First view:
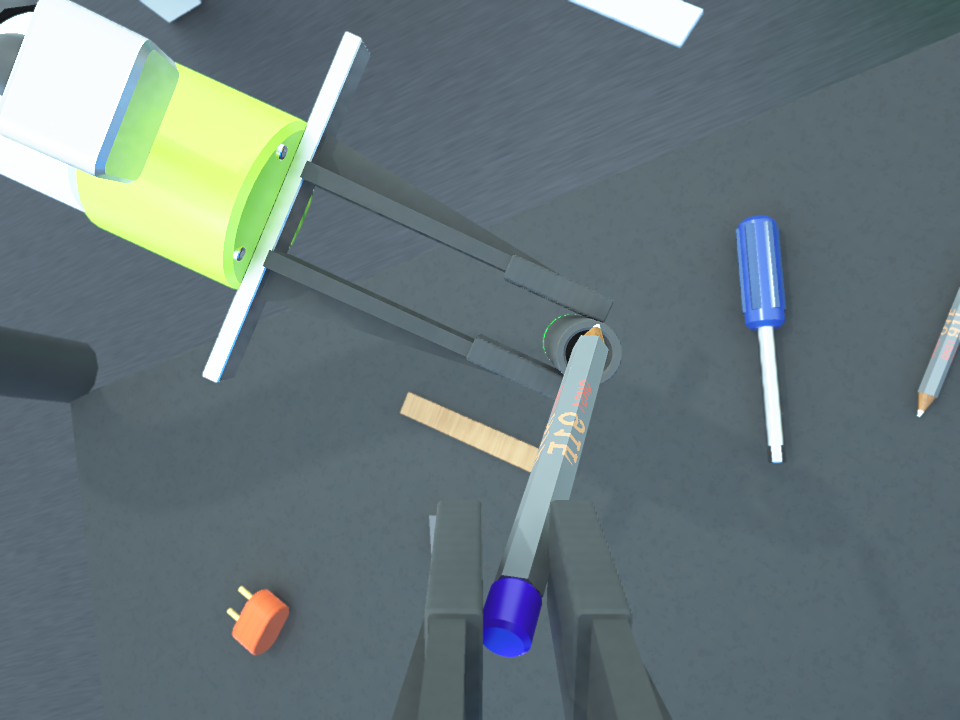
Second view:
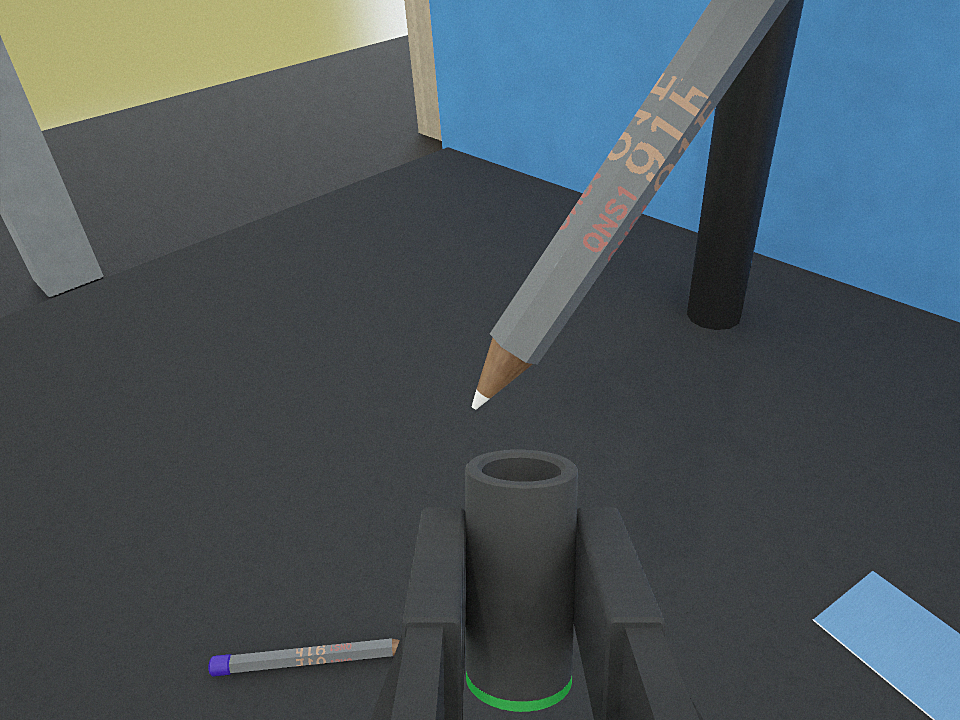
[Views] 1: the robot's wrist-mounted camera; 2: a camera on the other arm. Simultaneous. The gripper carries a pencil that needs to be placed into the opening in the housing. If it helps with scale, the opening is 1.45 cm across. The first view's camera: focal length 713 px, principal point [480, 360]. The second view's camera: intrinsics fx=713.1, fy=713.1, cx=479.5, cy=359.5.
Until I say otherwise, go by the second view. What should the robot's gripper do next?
Swing the pencil's rear end 33 degrees left and 4 degrees away from the camera, pivoting on its leading end. Shift the pencil 9 mm right and 4 mm away from the camera. Then slide it straight in.
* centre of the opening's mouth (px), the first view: [589, 353]
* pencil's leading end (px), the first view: [597, 325]
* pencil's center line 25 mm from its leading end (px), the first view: [583, 374]
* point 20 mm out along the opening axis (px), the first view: [600, 360]
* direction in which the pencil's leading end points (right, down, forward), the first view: [0.28, -0.55, 0.79]
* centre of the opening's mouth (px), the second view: [521, 466]
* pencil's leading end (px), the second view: [474, 407]
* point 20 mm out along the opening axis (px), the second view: [522, 358]
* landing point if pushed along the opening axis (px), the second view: [474, 472]
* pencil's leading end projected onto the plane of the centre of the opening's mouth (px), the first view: [591, 323]
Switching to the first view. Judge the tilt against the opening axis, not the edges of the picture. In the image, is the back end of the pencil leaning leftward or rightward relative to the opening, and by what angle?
Leftward, 17°
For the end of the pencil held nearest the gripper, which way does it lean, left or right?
left
